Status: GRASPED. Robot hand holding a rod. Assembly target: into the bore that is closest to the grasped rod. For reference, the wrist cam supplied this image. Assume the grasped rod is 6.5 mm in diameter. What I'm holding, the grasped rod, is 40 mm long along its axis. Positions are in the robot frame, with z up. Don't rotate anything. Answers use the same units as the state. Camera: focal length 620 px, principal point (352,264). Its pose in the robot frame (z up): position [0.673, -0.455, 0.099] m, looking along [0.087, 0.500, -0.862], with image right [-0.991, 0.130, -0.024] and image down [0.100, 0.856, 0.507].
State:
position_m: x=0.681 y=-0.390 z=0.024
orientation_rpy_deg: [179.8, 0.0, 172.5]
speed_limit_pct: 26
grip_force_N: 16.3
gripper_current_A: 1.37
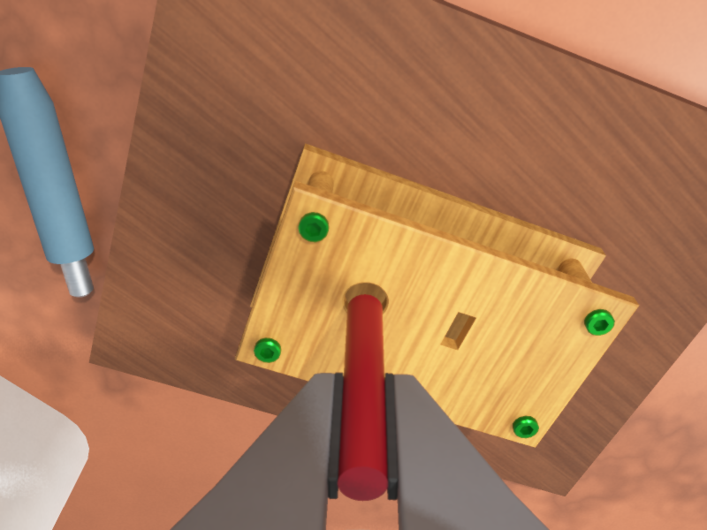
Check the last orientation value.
[179.8, 0.0, 172.5]
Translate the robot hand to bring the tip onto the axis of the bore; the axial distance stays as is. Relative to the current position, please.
x=0.000 y=-0.001 z=0.000
